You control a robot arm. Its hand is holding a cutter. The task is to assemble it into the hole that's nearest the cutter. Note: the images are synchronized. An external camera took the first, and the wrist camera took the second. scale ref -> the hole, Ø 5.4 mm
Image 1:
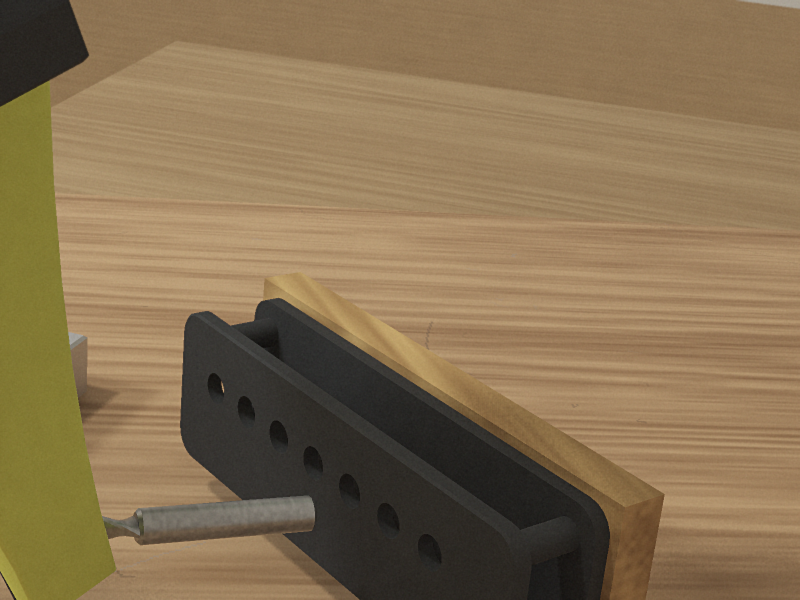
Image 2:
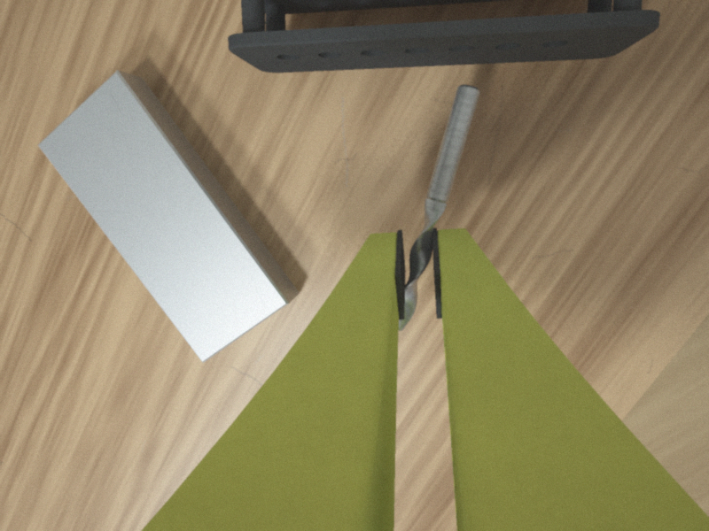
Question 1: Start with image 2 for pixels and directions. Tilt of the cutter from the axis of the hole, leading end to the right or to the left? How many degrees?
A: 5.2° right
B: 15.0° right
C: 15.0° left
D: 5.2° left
B

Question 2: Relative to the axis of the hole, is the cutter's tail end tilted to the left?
yes

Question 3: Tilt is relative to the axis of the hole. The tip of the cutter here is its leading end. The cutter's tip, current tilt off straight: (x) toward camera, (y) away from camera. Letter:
y

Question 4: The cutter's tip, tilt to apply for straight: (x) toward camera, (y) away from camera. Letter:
x

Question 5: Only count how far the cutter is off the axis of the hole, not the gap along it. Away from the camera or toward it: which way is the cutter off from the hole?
away

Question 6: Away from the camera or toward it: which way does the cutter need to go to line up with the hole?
toward
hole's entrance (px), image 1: (349, 491)
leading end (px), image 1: (312, 513)
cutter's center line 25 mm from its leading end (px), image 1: (142, 526)
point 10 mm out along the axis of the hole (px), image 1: (293, 507)
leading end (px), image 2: (469, 87)
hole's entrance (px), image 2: (461, 48)
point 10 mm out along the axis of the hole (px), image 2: (459, 96)
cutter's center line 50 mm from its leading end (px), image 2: (407, 297)
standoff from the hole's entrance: 8.1 mm
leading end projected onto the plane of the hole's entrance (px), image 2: (470, 48)
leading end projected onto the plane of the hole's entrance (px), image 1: (357, 500)
